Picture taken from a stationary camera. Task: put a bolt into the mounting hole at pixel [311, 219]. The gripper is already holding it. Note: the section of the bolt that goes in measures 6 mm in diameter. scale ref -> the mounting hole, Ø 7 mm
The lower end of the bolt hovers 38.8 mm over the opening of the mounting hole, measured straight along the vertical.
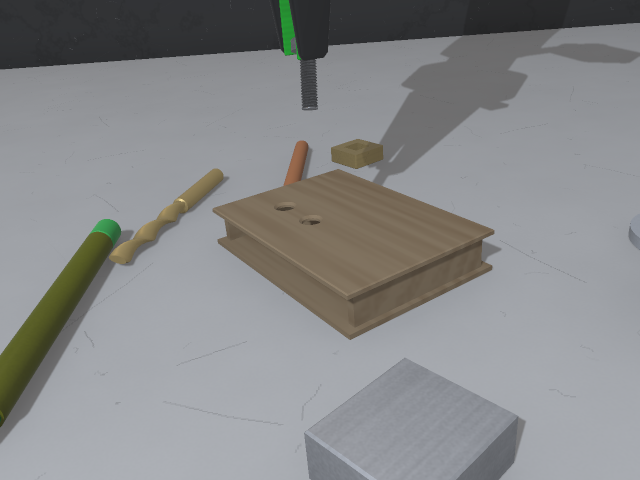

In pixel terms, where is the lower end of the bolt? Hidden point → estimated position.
[310, 109]

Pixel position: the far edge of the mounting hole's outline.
[310, 216]

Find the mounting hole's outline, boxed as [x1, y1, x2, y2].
[301, 216, 320, 223]

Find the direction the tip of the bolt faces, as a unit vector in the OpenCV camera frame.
[0.04, 0.99, 0.10]

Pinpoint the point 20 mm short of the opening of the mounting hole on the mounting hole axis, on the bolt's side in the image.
[306, 168]

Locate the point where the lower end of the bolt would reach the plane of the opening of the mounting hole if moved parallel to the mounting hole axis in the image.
[318, 211]

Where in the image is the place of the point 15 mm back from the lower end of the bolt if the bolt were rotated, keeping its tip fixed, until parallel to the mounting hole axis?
[306, 65]

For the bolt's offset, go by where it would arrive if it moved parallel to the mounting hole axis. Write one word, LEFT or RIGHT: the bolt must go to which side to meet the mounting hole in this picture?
LEFT

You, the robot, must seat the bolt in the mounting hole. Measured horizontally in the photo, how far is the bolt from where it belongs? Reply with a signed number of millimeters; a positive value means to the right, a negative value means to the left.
+3.0 mm

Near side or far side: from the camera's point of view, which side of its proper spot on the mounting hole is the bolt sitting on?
Far side

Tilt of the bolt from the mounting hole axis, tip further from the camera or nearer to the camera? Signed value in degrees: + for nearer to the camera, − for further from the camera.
20

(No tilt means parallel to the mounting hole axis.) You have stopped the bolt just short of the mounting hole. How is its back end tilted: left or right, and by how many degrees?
Right, 3°
